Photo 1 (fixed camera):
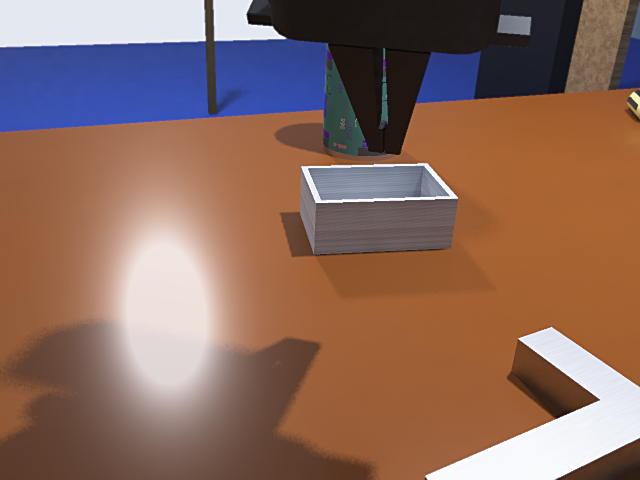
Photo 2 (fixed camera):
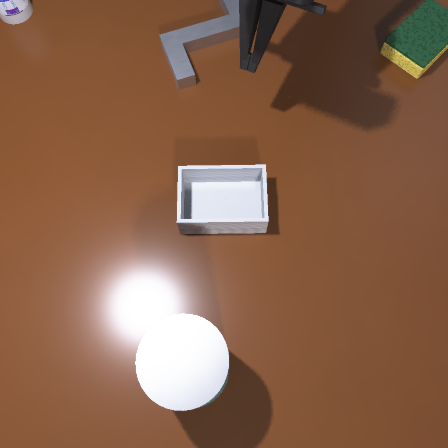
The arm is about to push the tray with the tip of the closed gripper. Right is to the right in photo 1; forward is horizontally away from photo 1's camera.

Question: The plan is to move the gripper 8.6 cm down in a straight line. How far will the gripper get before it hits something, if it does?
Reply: All the way
